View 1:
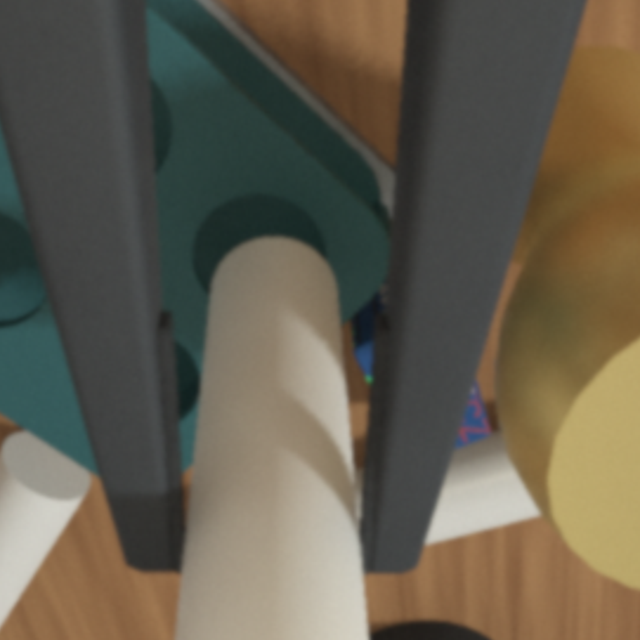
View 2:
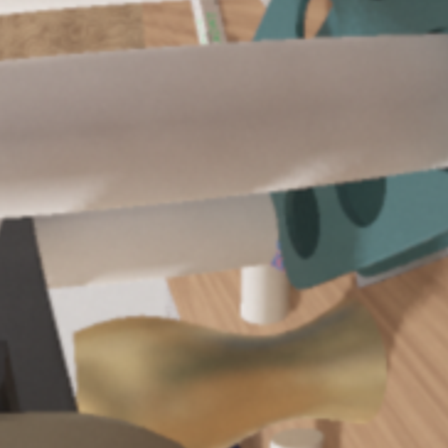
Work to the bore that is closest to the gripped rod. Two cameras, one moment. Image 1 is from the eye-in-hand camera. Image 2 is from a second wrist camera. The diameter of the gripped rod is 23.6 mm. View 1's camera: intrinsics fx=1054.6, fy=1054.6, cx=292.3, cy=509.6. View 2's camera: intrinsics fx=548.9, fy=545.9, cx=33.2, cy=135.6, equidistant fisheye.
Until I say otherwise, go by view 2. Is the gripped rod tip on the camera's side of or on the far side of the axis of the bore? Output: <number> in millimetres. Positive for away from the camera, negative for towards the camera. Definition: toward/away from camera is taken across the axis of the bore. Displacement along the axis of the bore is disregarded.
+3.2
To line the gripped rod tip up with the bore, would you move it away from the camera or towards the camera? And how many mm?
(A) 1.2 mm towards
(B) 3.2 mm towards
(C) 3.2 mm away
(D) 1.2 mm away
B
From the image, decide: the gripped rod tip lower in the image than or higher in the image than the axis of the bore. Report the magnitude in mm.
1.2 mm lower
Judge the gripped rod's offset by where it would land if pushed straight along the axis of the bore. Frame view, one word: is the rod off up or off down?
down
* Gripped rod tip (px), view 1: (274, 295)
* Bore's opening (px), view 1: (259, 258)
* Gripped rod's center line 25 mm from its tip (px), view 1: (273, 367)
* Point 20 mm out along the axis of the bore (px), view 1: (257, 309)
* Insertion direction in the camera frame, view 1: [-0.01, -0.64, 0.77]
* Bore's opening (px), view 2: (301, 216)
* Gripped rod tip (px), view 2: (263, 225)
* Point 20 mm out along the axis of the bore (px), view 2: (239, 224)
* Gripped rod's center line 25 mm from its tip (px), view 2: (182, 235)
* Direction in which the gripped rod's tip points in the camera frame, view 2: [0.99, -0.09, -0.05]
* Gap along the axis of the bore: 11.5 mm
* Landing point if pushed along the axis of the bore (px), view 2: (297, 220)
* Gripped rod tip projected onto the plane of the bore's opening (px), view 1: (274, 267)
